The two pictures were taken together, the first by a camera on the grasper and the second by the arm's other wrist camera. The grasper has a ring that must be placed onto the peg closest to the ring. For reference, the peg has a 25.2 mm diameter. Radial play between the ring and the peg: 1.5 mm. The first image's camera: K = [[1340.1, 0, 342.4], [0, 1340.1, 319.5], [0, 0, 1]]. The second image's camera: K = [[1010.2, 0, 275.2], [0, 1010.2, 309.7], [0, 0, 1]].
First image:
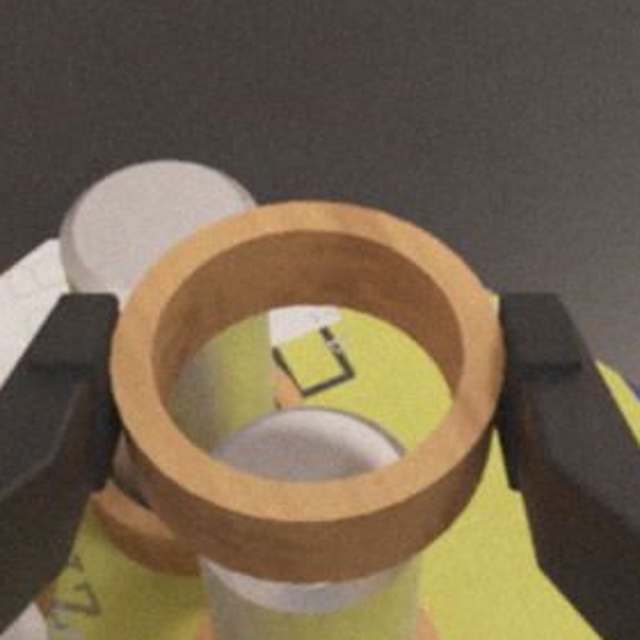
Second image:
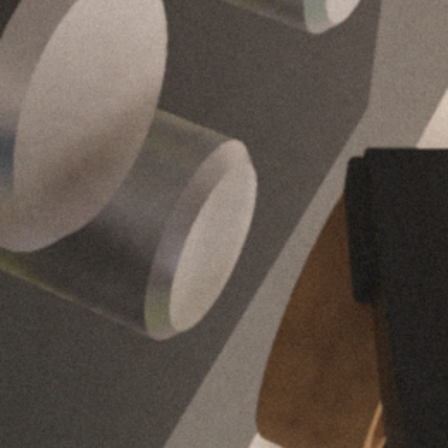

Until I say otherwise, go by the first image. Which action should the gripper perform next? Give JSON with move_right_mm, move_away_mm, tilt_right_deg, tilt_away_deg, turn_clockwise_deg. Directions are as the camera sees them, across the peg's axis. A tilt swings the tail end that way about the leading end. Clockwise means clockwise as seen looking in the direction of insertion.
{"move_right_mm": -0.4, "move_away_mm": -0.1, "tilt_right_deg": 0, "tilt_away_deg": 0, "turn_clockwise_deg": 0}
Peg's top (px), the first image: [309, 494]
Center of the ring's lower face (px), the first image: [310, 420]
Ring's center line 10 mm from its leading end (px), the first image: [308, 360]
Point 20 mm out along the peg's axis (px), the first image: [304, 387]
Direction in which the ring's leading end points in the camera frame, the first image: [0.00, 0.60, 0.80]
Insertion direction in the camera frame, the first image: [0.00, 0.60, 0.80]
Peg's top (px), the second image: [215, 248]
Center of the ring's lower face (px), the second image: [325, 296]
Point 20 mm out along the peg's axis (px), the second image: [371, 315]
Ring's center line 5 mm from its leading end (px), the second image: [364, 313]
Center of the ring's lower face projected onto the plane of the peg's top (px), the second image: [215, 249]
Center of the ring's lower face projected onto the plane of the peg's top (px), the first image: [312, 493]
